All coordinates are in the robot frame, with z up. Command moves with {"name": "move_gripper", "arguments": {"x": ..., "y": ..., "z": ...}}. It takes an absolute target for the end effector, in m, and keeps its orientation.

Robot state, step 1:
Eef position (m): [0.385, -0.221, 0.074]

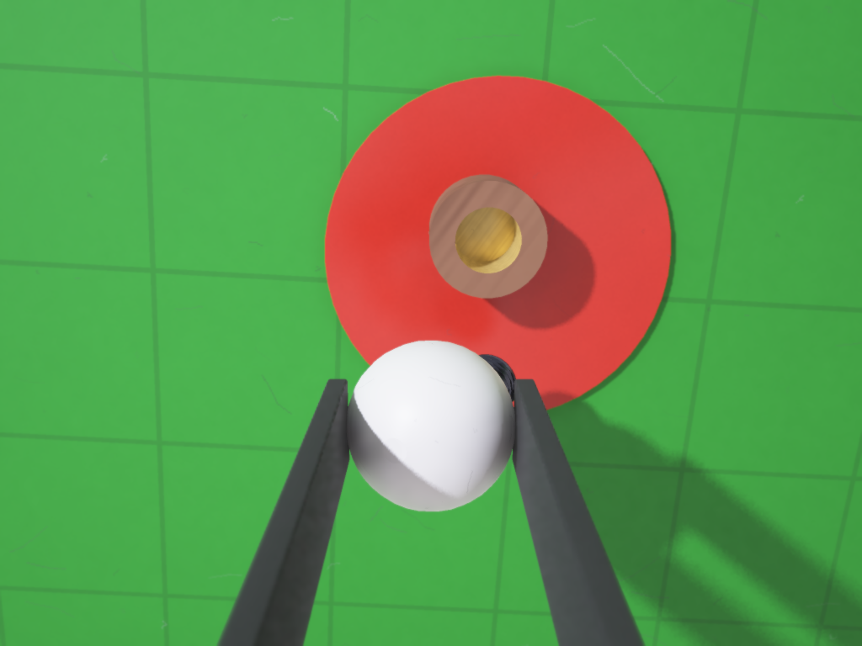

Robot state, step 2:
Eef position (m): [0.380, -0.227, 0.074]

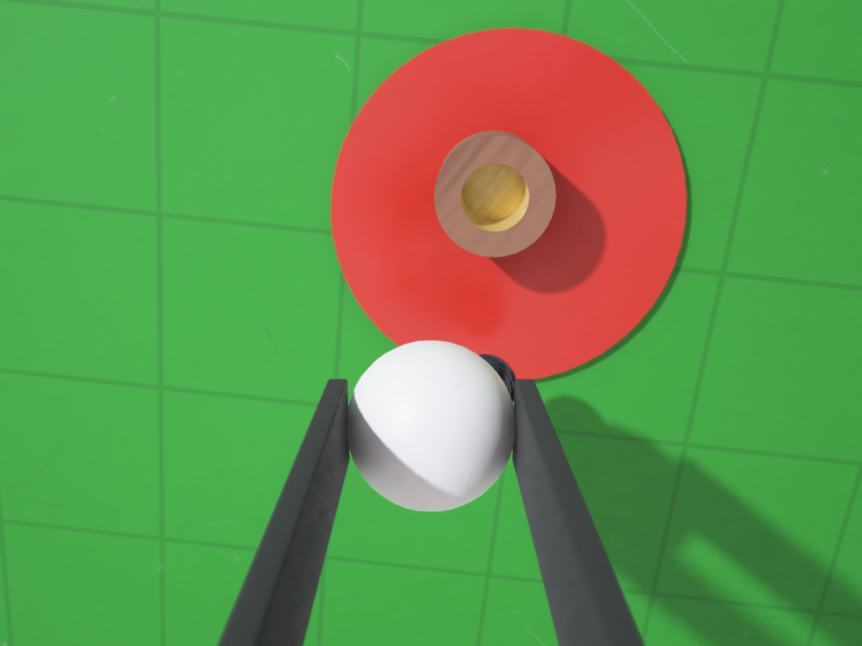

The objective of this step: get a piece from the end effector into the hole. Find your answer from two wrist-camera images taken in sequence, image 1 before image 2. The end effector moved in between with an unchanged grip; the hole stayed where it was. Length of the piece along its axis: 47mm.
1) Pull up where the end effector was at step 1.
[0.385, -0.221, 0.074]

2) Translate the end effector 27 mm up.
{"name": "move_gripper", "arguments": {"x": 0.380, "y": -0.227, "z": 0.101}}
